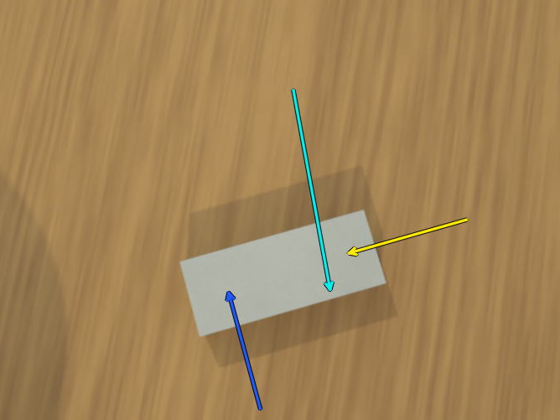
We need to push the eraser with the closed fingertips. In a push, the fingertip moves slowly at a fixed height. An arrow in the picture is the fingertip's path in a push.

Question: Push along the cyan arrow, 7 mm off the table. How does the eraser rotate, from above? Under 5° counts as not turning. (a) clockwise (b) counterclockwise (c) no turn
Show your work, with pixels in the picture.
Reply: The push goes from (293, 90) to (330, 289).
In the picture, it goes mostly down.
The center of mass is at (282, 273).
The push's line passes right of the center of mass.
Pushing down, right of the center of mass, turns it clockwise.
Answer: a
